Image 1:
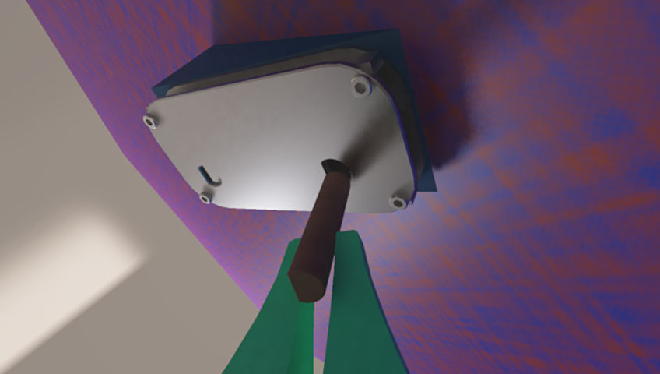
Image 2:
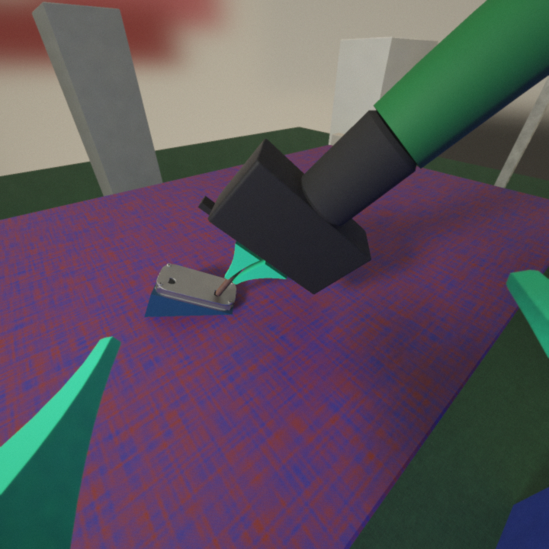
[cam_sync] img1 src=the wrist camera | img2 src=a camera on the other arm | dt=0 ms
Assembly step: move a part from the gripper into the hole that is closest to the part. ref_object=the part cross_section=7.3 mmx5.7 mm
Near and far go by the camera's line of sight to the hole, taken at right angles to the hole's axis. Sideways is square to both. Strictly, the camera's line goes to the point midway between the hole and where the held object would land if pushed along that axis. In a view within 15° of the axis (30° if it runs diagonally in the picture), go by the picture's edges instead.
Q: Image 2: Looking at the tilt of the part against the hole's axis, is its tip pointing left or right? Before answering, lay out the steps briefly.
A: Tip at (217, 293)
20 mm back along its center line: (228, 280)
If it were straight, that would be at (222, 279)
The difference has a component of 5.8 px right
At about 1.0 px/mm, that's 5.8 / 1.0 = 5.8 mm
Its rear end leans asin(5.8 / 20) = 17° that way, so its tip points left
Answer: left
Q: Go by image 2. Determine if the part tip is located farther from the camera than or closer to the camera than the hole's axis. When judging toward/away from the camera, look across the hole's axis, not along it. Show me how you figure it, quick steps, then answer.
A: Image 2: tip at (217, 293), hole at (217, 293)
Image 1: tip at (336, 184), hole at (335, 173)
Let g be the gap along the axis, d the offset away from image 2's camera, and s the offset to the right in image 2
s ≈ 0.3 mm
In image 2 it looks -0.7 mm out along the axis: 0.74 g + 0.67 d = -0.7
In image 1 it looks 2.2 mm out along the axis: 0.74 g - 0.54 d - 0.4 s = 2.2
Solving: g = 1.3 mm, d = -2.5 mm
Answer: closer
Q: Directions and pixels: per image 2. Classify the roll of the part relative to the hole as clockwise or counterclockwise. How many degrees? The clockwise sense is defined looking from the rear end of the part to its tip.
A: 0°
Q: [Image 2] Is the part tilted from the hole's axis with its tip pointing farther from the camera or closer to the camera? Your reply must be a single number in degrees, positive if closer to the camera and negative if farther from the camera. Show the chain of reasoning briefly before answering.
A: Tip at (217, 293)
20 mm back along its center line: (228, 280)
If it were straight, that would be at (222, 279)
The difference has a component of 2.8 px farther from the camera
At about 0.63 px/mm, that's 2.8 / 0.63 = 4.4 mm
Its rear end leans asin(4.4 / 20) = 13° that way, so its tip points closer to the camera
Answer: 13
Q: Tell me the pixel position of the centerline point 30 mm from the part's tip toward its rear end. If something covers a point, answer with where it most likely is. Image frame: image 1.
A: (312, 259)
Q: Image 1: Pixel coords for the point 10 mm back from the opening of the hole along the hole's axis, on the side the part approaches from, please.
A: (319, 199)
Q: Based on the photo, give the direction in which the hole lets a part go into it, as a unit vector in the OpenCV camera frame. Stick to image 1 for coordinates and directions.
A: [0.40, -0.65, 0.65]
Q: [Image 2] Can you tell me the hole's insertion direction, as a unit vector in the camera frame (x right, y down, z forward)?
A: [-0.38, 0.74, 0.56]
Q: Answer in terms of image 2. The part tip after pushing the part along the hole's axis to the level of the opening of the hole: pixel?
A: (216, 294)
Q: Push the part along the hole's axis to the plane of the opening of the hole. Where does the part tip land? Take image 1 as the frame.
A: (338, 180)
